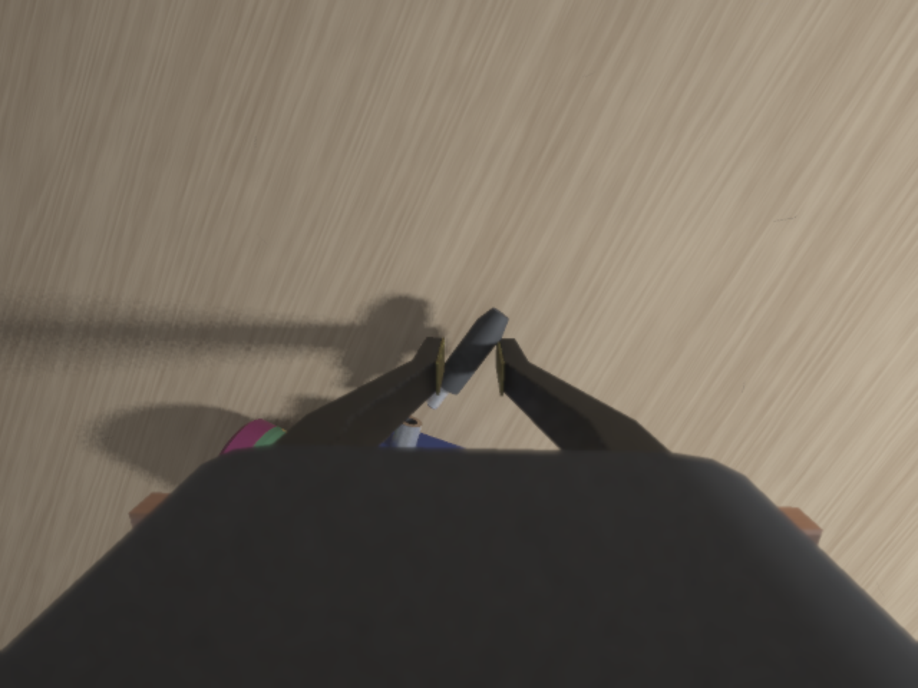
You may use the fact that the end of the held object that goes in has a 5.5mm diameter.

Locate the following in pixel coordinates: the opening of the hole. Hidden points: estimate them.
(410,421)
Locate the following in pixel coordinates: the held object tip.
(430,405)
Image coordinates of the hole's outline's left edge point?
(403,418)
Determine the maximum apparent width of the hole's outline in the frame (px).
15 px
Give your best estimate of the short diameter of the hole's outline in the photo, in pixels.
6 px
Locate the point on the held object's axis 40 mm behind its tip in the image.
(490,326)
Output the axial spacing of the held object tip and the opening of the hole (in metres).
0.008 m
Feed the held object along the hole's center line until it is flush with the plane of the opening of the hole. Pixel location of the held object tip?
(425,423)
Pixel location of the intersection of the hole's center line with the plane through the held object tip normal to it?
(415,403)
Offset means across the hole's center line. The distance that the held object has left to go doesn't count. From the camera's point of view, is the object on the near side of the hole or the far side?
The far side.
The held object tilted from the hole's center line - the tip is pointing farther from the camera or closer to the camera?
farther
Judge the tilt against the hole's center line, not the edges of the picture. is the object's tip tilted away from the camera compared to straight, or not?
yes
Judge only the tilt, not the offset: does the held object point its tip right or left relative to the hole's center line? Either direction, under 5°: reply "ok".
left
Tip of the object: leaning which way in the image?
Left
